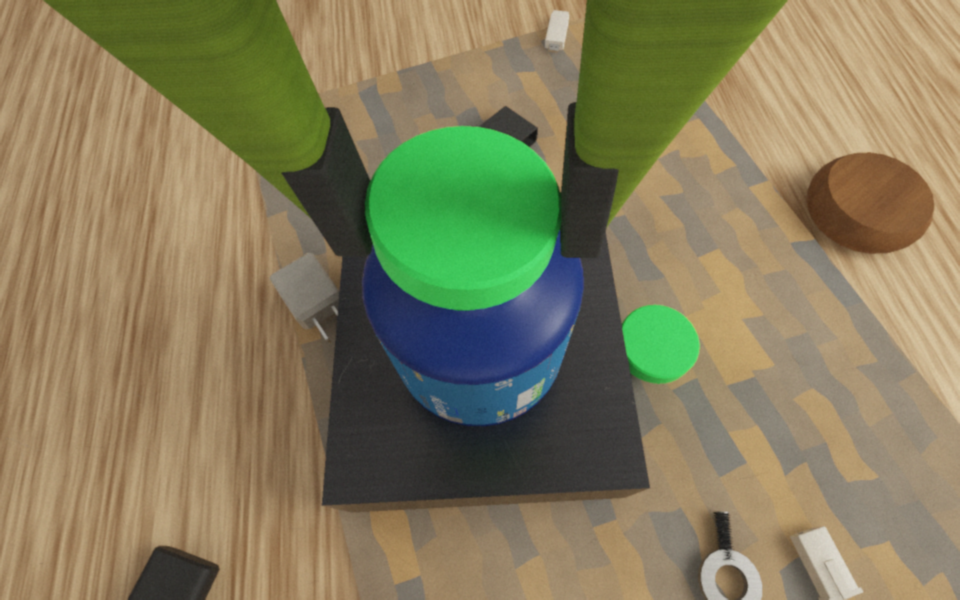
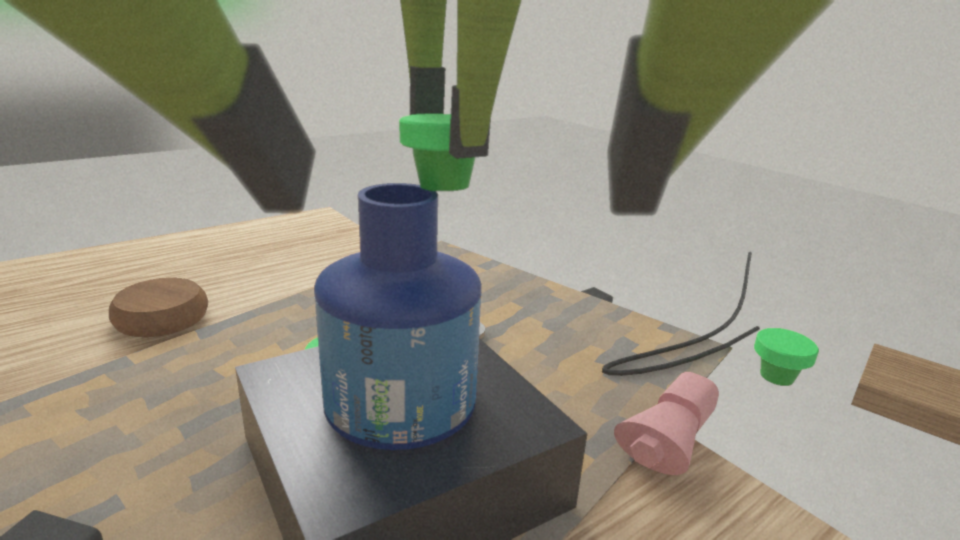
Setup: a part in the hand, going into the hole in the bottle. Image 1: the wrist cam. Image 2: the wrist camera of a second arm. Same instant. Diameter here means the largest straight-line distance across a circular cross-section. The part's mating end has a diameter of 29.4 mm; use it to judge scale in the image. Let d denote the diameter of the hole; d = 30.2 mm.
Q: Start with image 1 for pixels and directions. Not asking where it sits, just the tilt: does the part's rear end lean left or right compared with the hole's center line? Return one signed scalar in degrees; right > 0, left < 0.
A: 4
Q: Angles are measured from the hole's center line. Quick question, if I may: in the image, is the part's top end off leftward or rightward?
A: It is off 4° rightward.
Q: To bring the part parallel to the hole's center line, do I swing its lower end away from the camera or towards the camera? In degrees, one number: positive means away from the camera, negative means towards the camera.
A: -1
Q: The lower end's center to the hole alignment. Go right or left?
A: right
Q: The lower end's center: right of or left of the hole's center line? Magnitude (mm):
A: left, 2 mm
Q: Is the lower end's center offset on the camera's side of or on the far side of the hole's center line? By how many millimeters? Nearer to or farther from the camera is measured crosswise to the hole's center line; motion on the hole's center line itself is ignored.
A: camera's side, 23 mm
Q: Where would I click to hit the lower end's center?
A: (464, 270)
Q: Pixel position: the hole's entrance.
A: (465, 200)
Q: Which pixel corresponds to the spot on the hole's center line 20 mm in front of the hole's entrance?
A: (460, 151)
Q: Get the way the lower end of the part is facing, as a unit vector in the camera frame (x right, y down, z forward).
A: [-0.05, 0.42, 0.91]
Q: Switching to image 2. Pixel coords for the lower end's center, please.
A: (444, 186)
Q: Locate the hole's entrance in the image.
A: (398, 194)
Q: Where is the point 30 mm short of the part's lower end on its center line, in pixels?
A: (444, 120)
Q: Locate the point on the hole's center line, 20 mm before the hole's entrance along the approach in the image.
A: (397, 150)
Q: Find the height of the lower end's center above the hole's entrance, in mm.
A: 1 mm
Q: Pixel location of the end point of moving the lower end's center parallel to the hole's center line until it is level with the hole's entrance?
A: (444, 188)
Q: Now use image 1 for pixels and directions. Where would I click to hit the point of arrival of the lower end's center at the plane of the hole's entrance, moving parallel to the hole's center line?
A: (464, 272)
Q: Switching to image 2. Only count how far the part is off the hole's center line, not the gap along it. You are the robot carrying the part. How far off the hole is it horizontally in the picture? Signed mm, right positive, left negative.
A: +21 mm
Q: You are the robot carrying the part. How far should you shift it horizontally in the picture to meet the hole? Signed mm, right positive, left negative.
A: -21 mm
